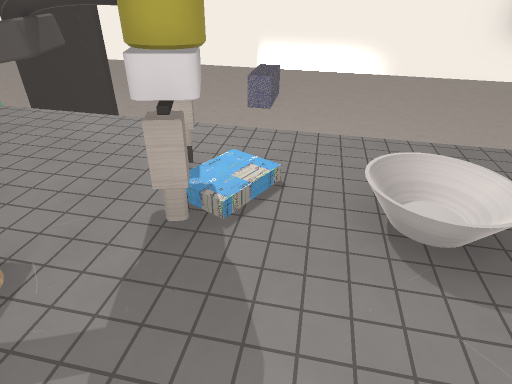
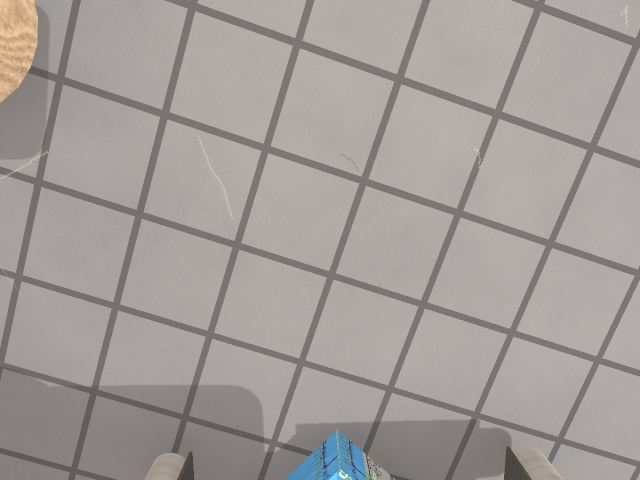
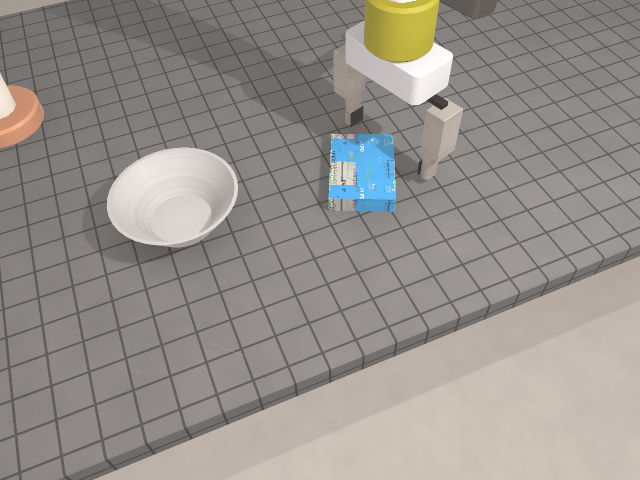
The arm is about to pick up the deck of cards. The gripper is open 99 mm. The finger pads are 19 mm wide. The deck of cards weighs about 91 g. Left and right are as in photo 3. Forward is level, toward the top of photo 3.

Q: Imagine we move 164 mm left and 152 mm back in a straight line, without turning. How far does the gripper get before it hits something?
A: About 30 mm
